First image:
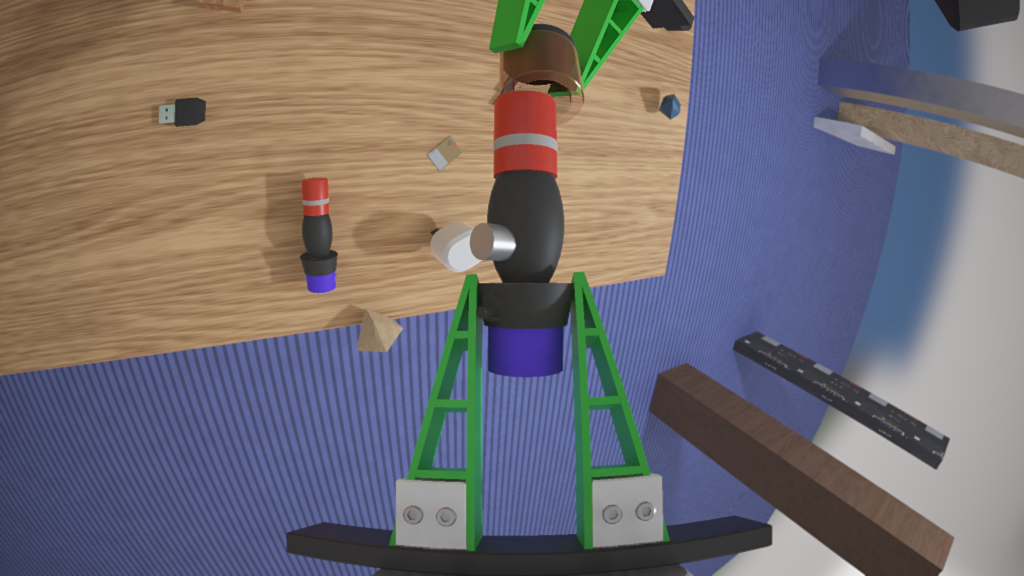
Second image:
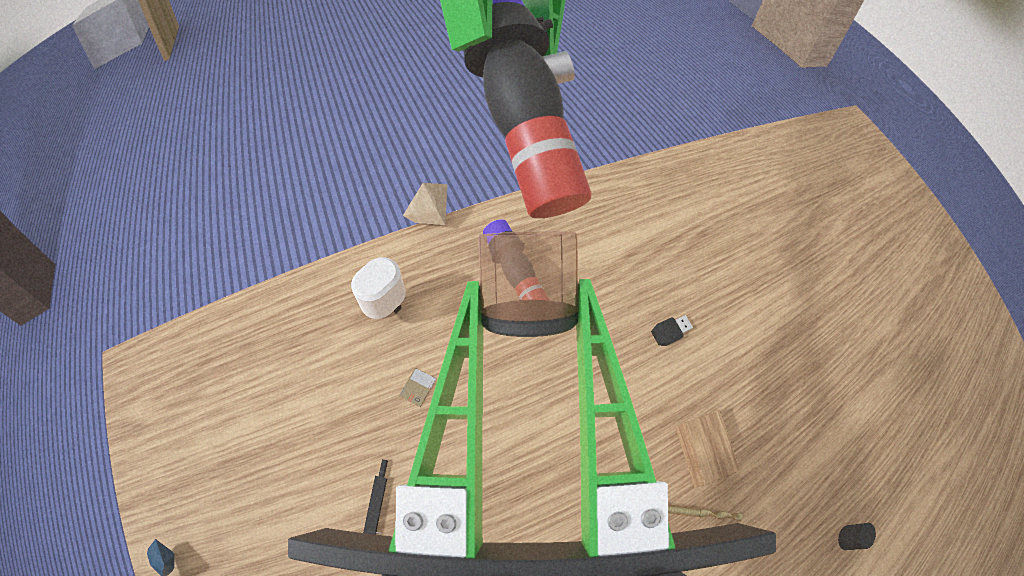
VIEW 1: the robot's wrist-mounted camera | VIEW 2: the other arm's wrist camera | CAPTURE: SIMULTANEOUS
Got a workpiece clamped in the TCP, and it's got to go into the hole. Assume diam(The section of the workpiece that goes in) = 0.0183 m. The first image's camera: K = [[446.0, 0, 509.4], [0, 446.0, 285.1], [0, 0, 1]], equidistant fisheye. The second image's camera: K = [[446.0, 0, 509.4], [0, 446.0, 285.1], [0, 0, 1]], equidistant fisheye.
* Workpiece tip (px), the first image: (524, 102)
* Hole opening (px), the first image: (542, 101)
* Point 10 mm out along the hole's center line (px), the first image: (543, 124)
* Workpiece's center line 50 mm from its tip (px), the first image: (525, 271)
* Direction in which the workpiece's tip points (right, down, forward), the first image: [0.00, -1.00, -0.01]
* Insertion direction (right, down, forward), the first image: [-0.01, -0.93, 0.36]
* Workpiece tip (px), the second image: (560, 206)
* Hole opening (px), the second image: (527, 233)
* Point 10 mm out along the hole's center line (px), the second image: (527, 196)
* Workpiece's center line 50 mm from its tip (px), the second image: (510, 60)
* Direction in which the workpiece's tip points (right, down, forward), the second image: [0.27, 0.95, -0.12]
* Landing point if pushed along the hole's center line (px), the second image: (561, 233)
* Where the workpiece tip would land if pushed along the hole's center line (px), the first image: (524, 85)
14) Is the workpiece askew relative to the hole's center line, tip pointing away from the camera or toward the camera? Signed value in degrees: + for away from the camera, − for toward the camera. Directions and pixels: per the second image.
-15
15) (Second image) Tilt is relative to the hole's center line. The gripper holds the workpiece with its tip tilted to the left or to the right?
The tip is tilted to the right.
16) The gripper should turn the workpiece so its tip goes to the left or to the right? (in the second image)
So the tip goes to the left.
